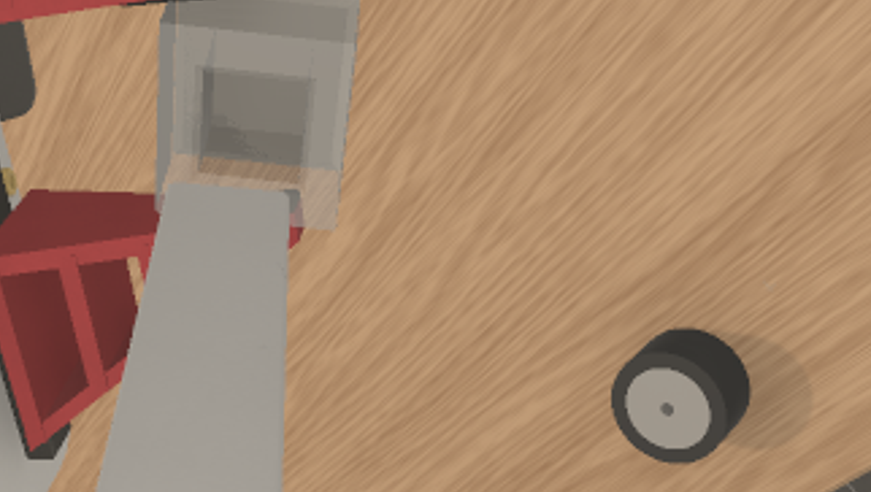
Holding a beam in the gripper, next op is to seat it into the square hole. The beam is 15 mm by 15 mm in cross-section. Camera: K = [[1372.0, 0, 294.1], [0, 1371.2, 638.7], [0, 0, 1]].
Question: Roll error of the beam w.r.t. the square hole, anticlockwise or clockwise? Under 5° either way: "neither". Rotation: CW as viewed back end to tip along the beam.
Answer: neither
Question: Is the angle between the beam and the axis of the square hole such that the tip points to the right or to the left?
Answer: Left
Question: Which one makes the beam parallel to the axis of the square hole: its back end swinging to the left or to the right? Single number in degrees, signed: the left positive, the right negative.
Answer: +1.8
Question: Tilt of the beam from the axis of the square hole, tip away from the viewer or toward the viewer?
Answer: Away
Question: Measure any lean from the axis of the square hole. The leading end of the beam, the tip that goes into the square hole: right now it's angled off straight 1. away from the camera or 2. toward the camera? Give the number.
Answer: 1
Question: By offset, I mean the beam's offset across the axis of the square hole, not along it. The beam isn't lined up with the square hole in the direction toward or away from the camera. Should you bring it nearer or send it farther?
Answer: Farther
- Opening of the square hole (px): (251, 131)
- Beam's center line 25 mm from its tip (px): (214, 332)
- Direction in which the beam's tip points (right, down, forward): [0.01, -0.60, 0.80]
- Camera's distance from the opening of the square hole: 21.7 cm
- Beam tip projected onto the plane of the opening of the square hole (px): (252, 119)
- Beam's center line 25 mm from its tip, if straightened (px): (204, 347)
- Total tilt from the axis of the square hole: 5.3°
